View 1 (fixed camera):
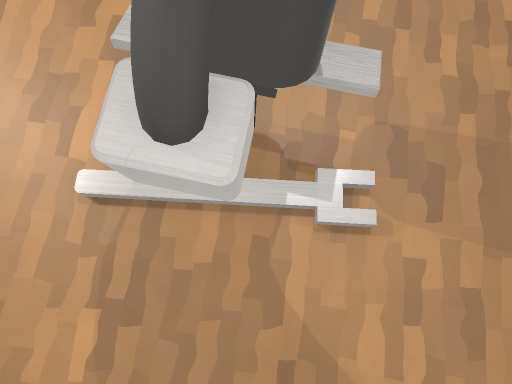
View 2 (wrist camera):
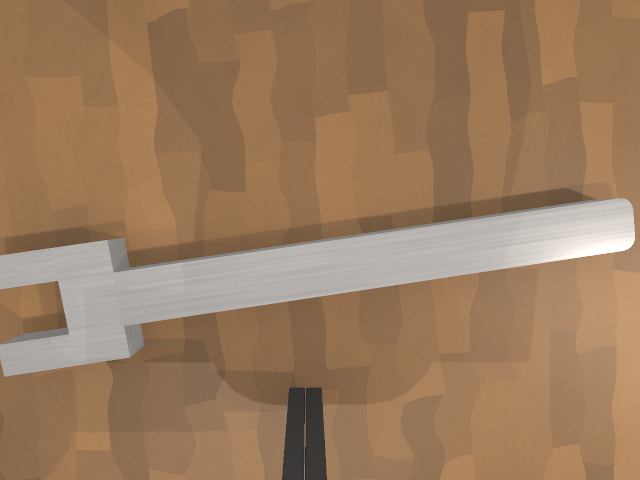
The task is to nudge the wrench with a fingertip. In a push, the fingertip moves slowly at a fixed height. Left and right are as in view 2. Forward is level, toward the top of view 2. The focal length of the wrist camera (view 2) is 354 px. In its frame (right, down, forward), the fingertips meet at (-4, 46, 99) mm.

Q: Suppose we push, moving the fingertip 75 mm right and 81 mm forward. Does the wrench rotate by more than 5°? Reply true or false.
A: true

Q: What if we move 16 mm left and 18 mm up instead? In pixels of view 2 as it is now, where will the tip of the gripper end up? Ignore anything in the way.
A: (232, 448)

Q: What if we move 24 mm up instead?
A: (304, 462)

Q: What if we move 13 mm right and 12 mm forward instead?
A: (352, 360)
